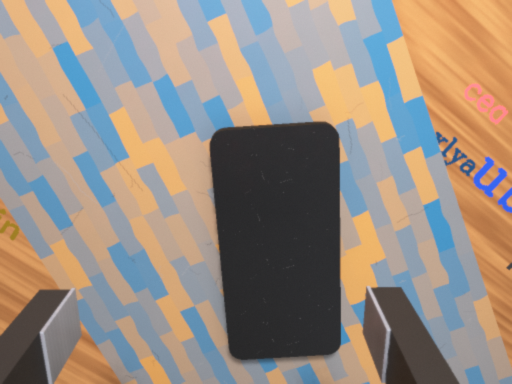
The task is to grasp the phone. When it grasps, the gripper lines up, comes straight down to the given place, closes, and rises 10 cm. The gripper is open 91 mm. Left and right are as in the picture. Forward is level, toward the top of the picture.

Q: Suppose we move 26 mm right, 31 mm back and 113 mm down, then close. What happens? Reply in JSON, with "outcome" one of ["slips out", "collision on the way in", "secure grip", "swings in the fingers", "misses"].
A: {"outcome": "secure grip"}
